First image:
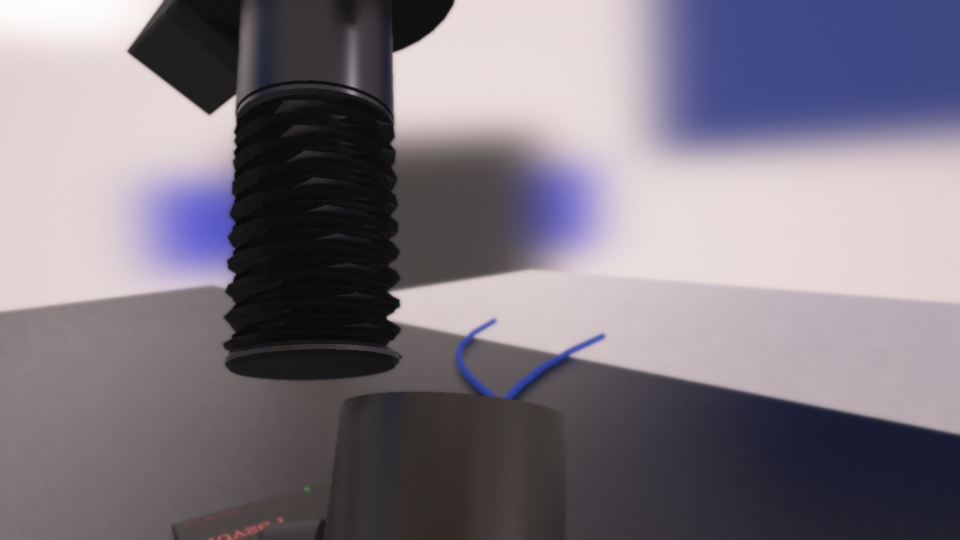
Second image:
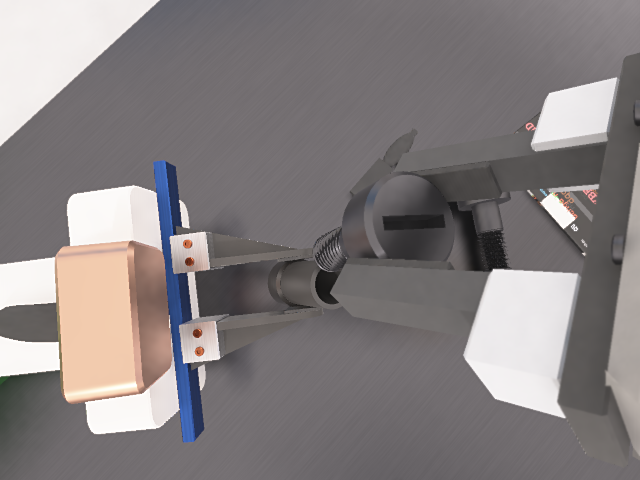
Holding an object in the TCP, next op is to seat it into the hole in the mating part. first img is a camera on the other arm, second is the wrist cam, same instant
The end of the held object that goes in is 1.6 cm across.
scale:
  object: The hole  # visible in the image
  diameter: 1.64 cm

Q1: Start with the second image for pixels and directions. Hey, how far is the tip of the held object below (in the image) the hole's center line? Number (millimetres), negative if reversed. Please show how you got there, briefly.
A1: Leading end at (329, 253), hole at (332, 284)
Gap along the axis ≈ 3.1 mm
Pushed straight in, it lands at (325, 253)
Its miss has a component of 31.0 px up in the image
Scale that way ≈ 2.45 px/mm
Offset = 31.0 / 2.45 = 12.7 mm
Answer: -12.7
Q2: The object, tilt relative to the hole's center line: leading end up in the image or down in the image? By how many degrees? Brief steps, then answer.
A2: Leading end at (329, 253)
50 mm back along its center line: (401, 226)
If it were straight, that would be at (416, 245)
The difference has a component of 18.5 px up in the image
At about 3.42 px/mm, that's 18.5 / 3.42 = 5.4 mm
Its rear end leans asin(5.4 / 50) = 6° that way, so its leading end points down in the image
Answer: down, 6°
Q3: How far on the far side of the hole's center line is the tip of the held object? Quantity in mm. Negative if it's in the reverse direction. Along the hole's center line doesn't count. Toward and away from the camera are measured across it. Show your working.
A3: The second image: leading end at (329, 253), hole at (332, 284)
The first image: leading end at (314, 369), hole at (454, 415)
Let g be the gap along the axis, d the offset away from the second image's camera, and s the offset downward in the second image
s ≈ -12.7 mm
In the second image it looks -1.6 mm out along the axis: 0.51 g + 0.86 d + 0.06 s = -1.6
In the first image it looks 3.3 mm out along the axis: 0.99 g - 0.17 d + 0.02 s = 3.3
Solving: g = 3.1 mm, d = -2.8 mm
Answer: -2.8
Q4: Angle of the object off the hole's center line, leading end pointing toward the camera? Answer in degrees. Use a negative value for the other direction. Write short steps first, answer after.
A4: If it were straight, the object would be seen about 31° from end-on
It's seen about 26° from end-on
Its rear end leans 31 - 26 = 5° toward the camera, so its leading end points away from the camera
Answer: -5
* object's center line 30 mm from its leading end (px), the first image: (317, 77)
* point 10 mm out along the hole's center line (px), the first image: (461, 310)
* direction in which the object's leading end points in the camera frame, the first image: [0.06, 0.96, -0.28]
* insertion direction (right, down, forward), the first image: [-0.06, 0.93, -0.37]
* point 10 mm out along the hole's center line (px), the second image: (345, 284)
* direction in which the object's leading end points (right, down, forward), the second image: [-0.39, 0.18, 0.90]
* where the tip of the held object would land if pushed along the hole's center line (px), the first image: (309, 403)
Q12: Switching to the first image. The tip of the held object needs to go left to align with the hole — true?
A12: no
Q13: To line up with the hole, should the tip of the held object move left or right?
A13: right
